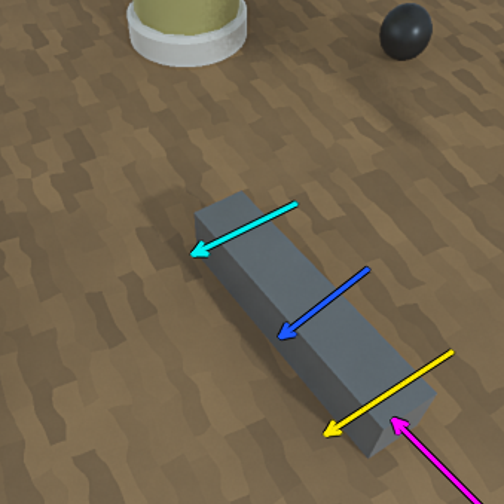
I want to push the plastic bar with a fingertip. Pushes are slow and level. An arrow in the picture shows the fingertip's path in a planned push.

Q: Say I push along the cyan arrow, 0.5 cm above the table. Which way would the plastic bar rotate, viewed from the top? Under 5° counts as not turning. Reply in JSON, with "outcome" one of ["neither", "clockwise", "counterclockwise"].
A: {"outcome": "counterclockwise"}

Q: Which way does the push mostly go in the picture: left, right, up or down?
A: left

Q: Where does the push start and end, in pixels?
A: From (295, 203) to (193, 253)
